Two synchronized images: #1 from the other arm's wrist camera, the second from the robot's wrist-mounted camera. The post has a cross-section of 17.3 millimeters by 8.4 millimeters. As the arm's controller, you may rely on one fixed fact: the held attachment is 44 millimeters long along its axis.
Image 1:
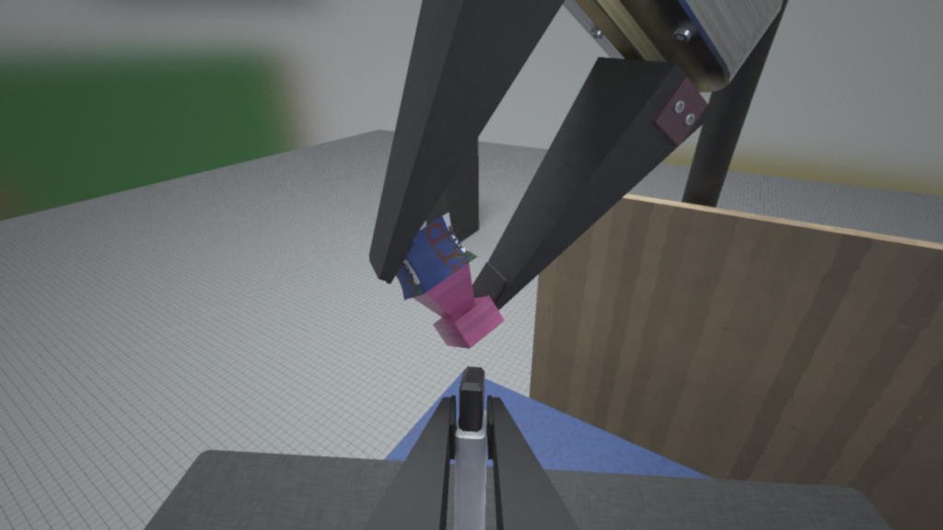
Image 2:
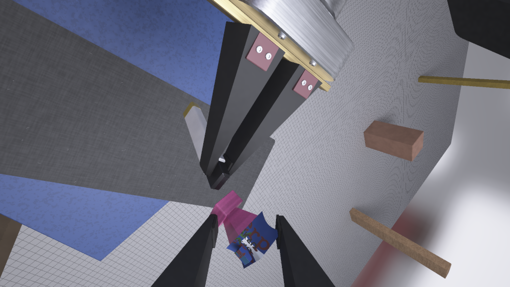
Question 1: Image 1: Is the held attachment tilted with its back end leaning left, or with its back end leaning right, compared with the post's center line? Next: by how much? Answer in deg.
Left, 34°
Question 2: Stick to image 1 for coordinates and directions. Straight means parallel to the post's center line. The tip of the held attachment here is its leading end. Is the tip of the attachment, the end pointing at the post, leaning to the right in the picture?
Yes
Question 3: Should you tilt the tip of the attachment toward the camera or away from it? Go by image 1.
away
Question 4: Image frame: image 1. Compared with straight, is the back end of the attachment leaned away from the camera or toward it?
Away from the camera
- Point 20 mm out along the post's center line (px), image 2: [229, 203]
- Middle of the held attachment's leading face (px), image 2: [220, 204]
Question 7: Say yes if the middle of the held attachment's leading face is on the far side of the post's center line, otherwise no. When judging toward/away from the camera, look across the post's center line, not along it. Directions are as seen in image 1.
Yes
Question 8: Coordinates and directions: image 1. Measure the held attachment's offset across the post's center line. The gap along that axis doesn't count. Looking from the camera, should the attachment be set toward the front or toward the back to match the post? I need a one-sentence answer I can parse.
It should be set toward the front.
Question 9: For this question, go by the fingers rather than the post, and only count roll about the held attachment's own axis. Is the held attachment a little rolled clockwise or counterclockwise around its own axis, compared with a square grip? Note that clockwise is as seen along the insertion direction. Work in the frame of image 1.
Clockwise
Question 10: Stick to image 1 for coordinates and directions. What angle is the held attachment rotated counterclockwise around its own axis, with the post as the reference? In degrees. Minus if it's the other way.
32
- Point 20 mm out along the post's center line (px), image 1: [473, 323]
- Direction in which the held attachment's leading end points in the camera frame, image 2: [-0.70, -0.68, 0.22]
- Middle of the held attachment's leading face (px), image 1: [474, 333]
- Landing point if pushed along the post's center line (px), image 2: [215, 191]
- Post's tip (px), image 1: [472, 374]
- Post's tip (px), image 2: [221, 183]
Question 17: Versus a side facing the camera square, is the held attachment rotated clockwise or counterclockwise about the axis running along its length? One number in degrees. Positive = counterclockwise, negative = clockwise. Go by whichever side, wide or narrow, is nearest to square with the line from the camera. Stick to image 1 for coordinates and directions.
17
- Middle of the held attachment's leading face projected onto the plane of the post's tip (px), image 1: [474, 364]
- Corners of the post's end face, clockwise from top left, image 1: [467, 365], [481, 366], [478, 383], [463, 382]
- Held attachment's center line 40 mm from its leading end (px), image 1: [417, 247]
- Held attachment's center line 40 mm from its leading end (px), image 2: [258, 246]
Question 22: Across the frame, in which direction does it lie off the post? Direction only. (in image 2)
left
